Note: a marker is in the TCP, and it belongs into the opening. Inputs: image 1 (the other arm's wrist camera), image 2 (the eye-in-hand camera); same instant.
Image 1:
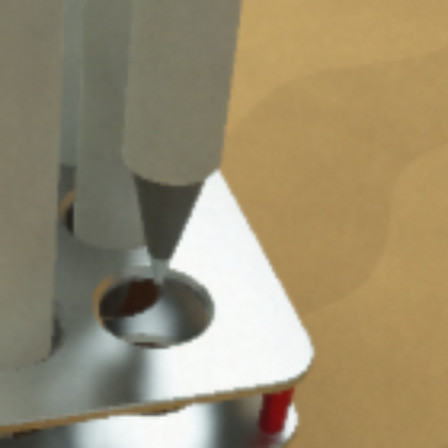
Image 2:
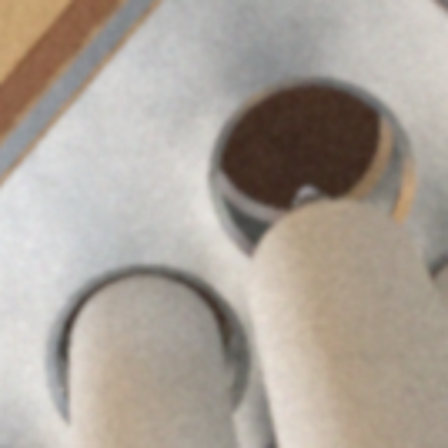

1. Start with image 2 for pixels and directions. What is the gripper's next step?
It's lined up and straight, so push it straight in.
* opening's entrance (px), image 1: (154, 305)
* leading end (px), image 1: (157, 280)
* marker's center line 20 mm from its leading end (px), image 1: (168, 184)
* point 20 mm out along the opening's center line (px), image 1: (164, 211)
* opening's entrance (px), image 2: (312, 177)
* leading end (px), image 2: (307, 195)
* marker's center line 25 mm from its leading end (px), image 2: (335, 283)
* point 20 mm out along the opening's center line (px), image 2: (334, 244)
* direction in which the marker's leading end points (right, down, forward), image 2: [0.00, -0.12, 0.99]
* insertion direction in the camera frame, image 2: [0.00, -0.12, 0.99]
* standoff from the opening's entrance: 4.7 mm
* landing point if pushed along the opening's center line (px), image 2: (302, 180)
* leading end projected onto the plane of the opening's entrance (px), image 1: (155, 301)
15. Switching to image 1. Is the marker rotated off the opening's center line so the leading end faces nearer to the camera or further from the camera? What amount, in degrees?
0°
